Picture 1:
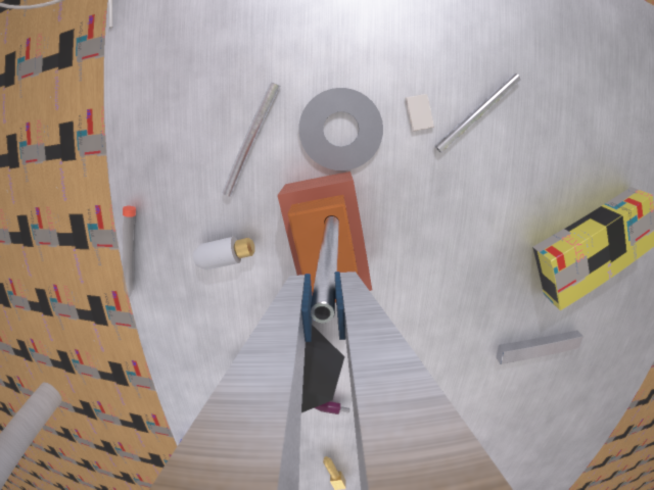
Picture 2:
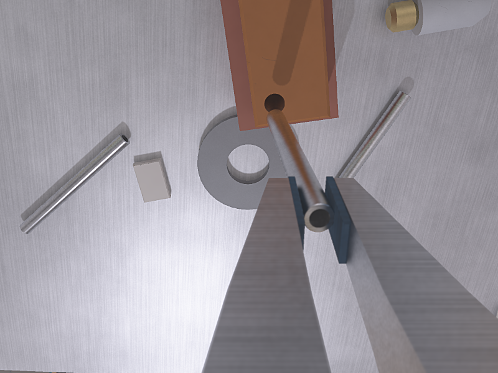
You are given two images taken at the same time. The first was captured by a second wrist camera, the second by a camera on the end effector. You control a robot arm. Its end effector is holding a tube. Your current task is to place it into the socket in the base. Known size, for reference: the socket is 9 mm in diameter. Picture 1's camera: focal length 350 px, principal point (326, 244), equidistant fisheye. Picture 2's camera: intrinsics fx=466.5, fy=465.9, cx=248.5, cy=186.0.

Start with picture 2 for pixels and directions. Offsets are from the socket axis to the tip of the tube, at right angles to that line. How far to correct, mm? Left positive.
-1.4 mm
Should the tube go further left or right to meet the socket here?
right
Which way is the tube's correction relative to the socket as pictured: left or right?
Right
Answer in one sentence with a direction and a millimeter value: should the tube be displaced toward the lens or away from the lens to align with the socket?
It should be displaced 3.0 mm toward the lens.
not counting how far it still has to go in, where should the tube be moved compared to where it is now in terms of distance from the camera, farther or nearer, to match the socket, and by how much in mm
nearer, 3.0 mm
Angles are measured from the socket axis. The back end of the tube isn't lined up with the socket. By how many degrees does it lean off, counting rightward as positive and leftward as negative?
+2°
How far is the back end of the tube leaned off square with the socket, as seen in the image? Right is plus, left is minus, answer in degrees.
2°
